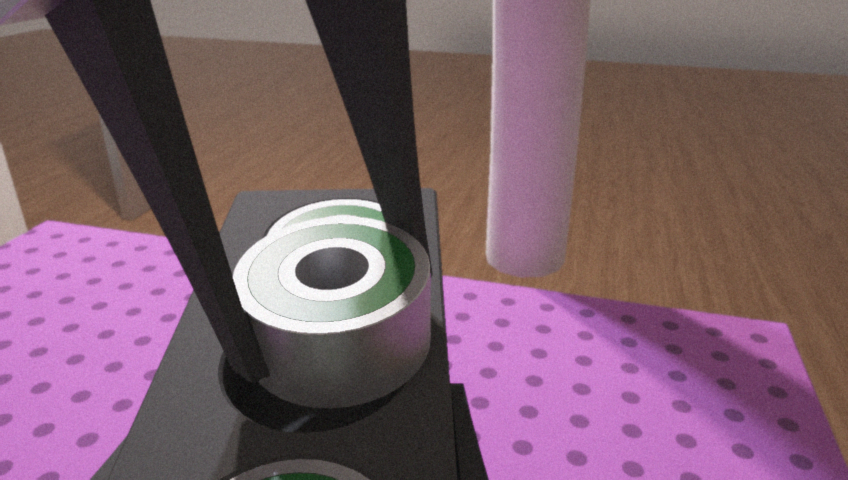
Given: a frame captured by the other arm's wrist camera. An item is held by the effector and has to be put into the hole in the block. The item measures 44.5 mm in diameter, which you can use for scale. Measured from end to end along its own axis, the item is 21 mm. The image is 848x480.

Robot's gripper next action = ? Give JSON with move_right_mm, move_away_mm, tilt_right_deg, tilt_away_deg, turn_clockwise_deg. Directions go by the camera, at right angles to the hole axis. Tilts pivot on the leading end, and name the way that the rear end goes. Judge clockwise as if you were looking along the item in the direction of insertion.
{"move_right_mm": -5.6, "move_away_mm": -3.9, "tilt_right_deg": 0, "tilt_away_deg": 0, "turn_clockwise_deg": 0}
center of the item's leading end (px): x=340, y=338
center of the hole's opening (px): x=318, y=354
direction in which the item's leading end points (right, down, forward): [0.01, 0.83, 0.55]
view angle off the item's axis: 48°
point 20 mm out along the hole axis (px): x=309, y=288
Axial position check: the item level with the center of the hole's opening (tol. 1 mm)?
yes
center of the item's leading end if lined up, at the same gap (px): x=318, y=352
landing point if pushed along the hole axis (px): x=340, y=340
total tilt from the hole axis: 0°
